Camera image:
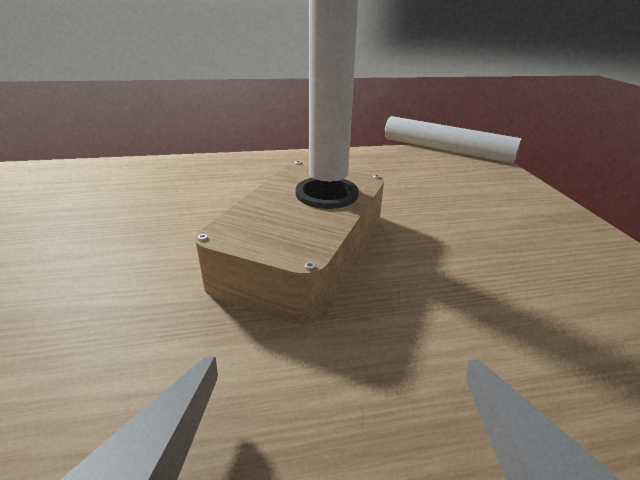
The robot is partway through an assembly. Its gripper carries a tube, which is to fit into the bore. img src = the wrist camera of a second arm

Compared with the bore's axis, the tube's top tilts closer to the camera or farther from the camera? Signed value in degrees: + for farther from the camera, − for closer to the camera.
1

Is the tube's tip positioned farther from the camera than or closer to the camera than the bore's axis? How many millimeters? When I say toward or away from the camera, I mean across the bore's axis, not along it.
4 mm farther

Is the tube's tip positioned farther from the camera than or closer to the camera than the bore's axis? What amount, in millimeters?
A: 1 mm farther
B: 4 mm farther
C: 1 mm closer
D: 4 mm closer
B
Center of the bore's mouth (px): [327, 188]
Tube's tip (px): [328, 173]
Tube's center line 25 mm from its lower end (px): [330, 127]
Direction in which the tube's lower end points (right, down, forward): [-0.02, 0.85, 0.53]
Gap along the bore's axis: 7 mm
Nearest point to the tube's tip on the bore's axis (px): [327, 176]
